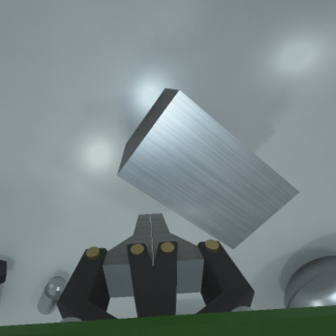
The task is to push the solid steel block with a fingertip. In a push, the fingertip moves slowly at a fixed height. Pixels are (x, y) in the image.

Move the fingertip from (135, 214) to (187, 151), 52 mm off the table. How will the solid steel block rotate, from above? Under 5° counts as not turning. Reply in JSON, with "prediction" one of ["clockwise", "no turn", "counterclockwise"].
{"prediction": "clockwise"}
